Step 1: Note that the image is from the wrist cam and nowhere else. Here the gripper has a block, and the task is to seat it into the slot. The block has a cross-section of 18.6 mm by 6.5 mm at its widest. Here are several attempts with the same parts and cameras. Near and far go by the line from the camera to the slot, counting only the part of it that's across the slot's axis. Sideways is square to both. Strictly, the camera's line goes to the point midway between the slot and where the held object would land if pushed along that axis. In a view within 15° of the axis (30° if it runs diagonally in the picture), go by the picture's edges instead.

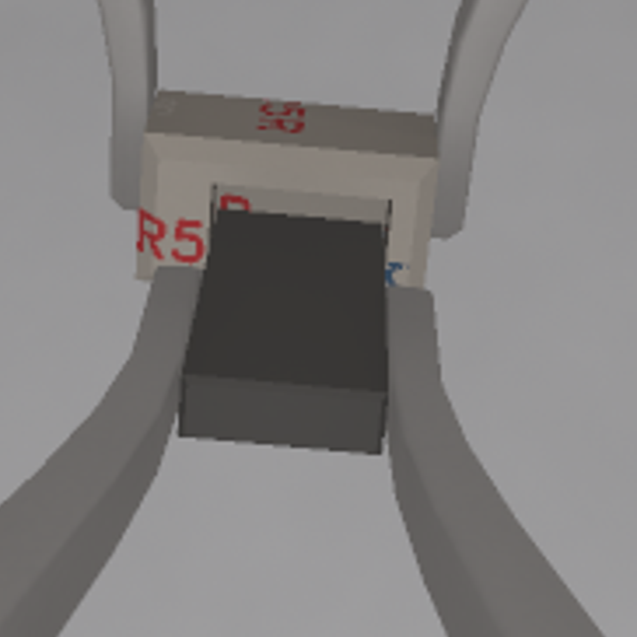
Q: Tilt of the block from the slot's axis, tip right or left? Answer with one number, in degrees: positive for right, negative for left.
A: 0
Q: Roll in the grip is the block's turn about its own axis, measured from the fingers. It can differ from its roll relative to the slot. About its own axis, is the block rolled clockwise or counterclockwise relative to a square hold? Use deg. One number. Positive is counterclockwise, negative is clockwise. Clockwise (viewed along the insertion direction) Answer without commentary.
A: 0
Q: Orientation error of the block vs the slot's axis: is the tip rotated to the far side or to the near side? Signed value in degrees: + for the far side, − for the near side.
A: 0
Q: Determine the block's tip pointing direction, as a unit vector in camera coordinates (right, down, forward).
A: [0.03, -0.29, 0.96]

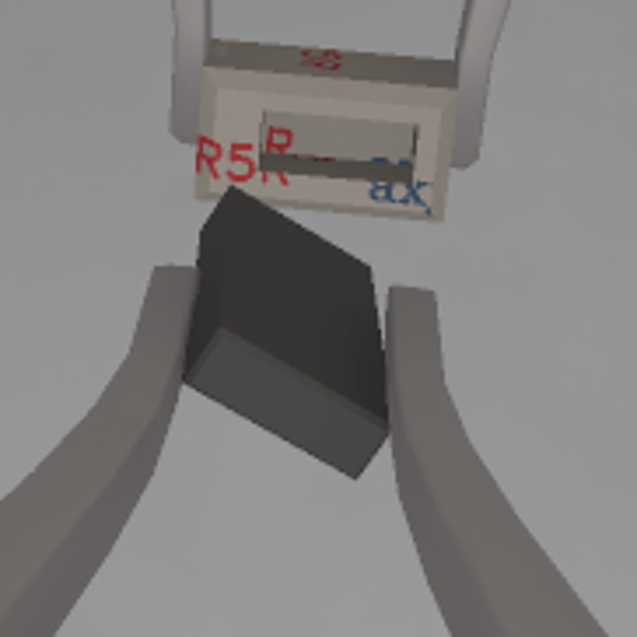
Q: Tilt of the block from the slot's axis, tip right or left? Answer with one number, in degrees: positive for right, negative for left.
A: -3
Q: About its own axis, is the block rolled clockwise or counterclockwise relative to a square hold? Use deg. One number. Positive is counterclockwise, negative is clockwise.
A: -28
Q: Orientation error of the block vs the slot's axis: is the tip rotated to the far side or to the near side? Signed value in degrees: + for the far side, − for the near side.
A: 0
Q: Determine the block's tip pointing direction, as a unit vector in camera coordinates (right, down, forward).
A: [-0.02, -0.24, 0.97]

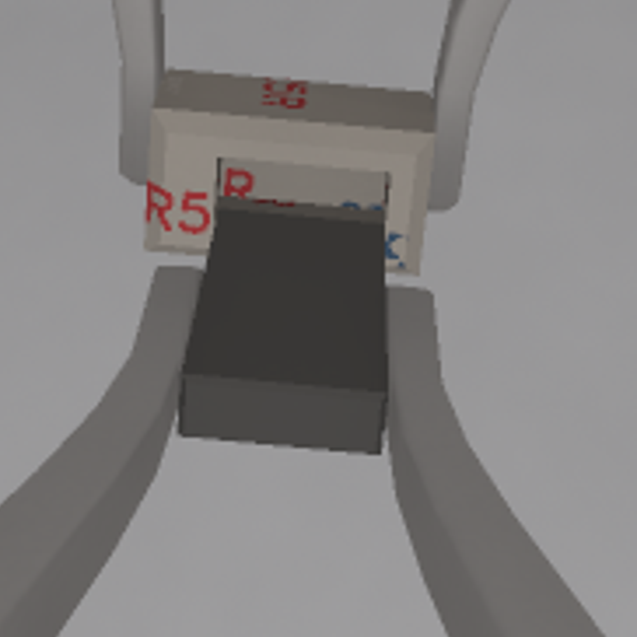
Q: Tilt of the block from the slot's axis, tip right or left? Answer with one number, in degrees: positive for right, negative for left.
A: 0
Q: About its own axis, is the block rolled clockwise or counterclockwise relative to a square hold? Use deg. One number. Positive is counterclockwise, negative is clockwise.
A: 0
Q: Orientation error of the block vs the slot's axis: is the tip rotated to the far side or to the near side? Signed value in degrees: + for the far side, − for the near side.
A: 0
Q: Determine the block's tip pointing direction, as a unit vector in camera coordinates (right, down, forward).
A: [0.04, -0.29, 0.96]

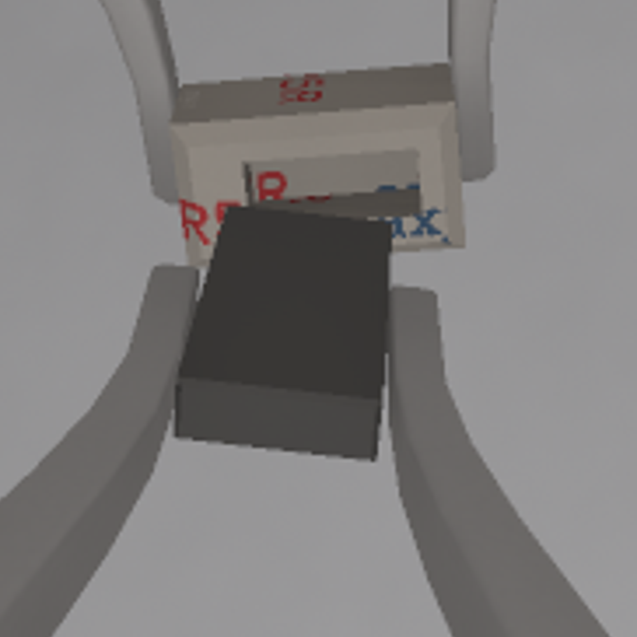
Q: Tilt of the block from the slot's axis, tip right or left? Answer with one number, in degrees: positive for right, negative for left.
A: 3
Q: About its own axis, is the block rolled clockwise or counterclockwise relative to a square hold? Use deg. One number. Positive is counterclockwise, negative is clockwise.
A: 0
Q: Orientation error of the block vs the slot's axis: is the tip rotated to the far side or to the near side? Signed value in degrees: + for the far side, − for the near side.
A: -2
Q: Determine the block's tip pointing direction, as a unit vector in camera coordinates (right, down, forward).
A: [0.08, -0.32, 0.95]

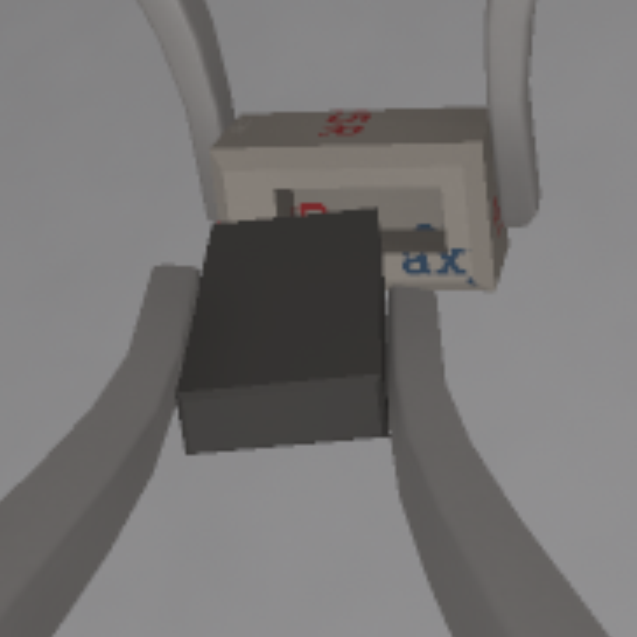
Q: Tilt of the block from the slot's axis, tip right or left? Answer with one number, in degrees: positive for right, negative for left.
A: -12
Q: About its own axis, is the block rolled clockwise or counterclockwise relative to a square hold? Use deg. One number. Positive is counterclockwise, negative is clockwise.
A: 12
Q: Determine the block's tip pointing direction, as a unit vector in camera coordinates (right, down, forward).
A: [0.03, -0.29, 0.96]

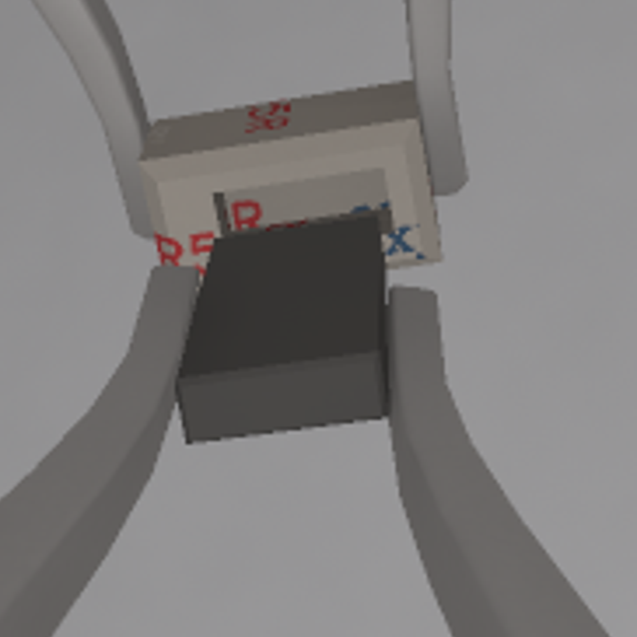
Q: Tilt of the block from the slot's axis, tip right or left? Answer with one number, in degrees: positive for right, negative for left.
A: 1
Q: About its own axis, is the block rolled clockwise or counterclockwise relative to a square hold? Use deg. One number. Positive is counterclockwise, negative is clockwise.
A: 14
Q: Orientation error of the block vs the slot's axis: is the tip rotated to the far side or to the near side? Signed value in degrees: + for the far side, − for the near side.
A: 4
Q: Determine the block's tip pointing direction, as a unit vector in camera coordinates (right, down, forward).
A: [0.04, -0.20, 0.98]

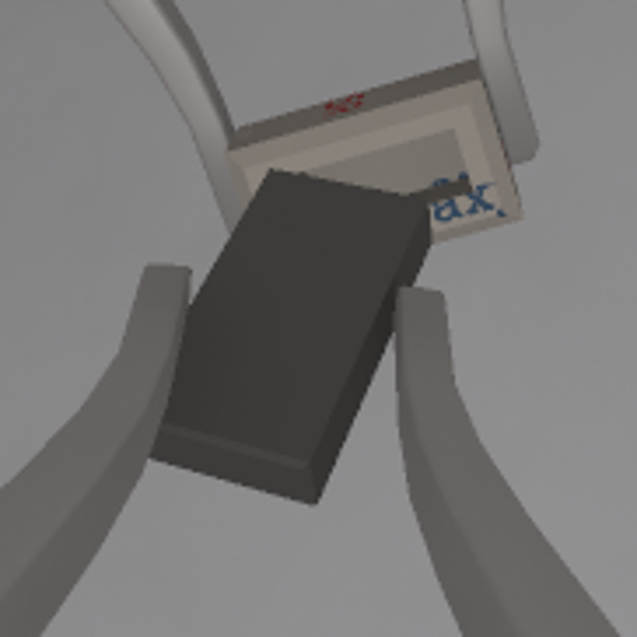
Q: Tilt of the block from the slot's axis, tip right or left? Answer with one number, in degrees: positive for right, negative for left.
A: 14
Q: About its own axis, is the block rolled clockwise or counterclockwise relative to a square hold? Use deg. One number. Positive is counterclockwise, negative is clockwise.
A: 11
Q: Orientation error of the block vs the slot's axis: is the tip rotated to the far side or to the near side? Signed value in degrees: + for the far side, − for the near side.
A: -32
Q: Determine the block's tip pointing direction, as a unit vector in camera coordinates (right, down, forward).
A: [0.37, -0.59, 0.72]

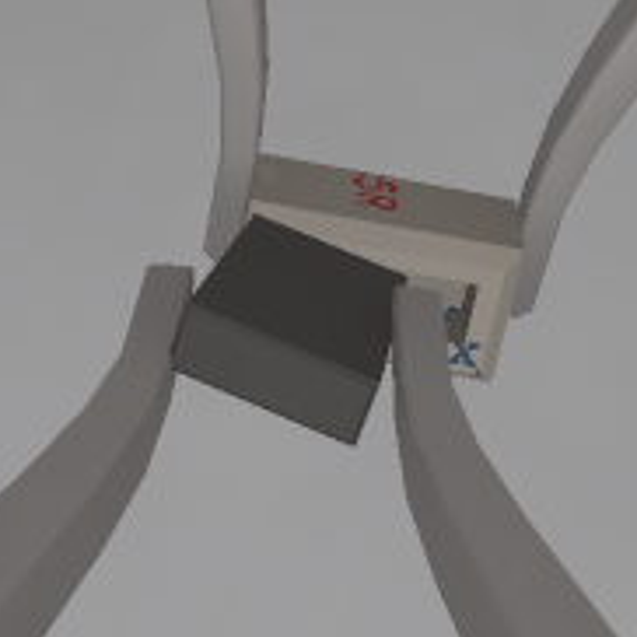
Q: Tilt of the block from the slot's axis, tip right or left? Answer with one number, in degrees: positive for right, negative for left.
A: 6
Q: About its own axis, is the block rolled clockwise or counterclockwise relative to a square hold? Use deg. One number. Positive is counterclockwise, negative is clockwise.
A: -16
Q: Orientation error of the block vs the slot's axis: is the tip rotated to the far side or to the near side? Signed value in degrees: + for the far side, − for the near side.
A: 13
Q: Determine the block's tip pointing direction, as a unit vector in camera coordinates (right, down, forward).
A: [0.14, -0.08, 0.99]
